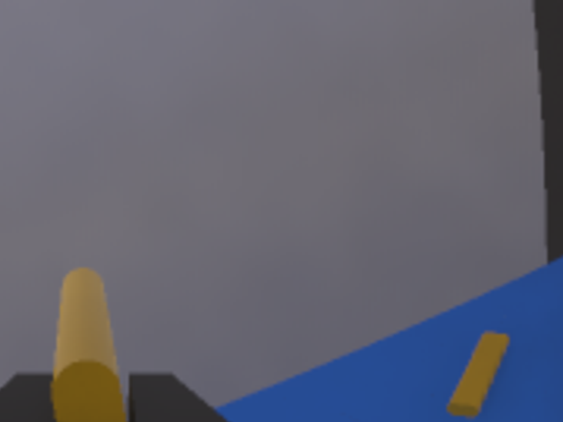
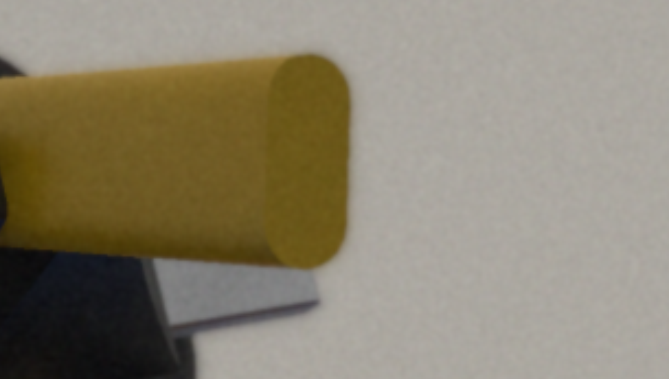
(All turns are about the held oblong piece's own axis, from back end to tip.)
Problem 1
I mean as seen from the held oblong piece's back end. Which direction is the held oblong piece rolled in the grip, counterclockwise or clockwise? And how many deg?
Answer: counterclockwise, 9°

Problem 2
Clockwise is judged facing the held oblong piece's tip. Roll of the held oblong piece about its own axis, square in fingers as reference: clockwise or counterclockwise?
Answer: clockwise

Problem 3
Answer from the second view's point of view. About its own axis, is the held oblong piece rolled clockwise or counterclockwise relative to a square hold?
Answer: clockwise
